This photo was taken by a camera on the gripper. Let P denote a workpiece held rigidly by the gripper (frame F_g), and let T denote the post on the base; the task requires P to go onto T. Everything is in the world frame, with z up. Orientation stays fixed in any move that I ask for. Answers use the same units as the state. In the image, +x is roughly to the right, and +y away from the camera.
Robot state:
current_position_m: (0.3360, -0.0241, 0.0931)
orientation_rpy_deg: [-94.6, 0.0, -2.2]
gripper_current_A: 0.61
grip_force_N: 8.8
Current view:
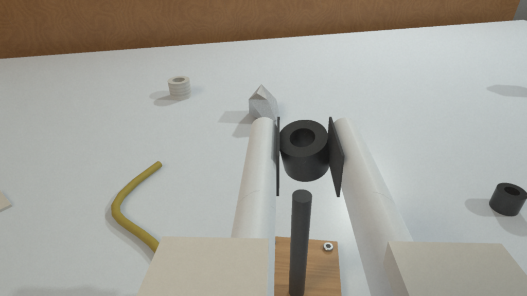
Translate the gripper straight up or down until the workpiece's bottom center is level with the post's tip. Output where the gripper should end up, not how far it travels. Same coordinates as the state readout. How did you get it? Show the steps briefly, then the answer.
Now at (0.3360, -0.0241, 0.0931)
Move by (0.0000, 0.0000, -0.0147)
x: 0.3360 + 0.0000 = 0.3360
y: -0.0241 + 0.0000 = -0.0241
z: 0.0931 - 0.0147 = 0.0784
So: (0.3360, -0.0241, 0.0784)
